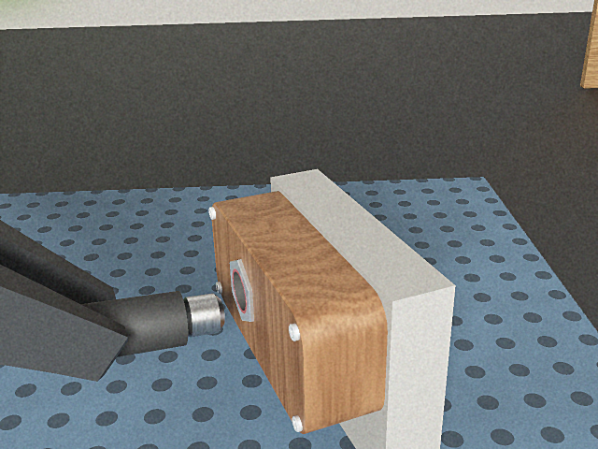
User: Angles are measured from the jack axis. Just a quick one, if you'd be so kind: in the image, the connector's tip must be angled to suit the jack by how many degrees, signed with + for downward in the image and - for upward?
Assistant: -5°
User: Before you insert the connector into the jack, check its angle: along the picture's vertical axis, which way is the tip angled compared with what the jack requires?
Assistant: Down
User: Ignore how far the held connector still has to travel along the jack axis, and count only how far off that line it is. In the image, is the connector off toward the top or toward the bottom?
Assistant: Bottom
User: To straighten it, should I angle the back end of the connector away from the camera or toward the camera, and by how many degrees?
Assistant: Away from the camera, 3 degrees
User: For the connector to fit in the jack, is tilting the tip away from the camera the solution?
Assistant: No
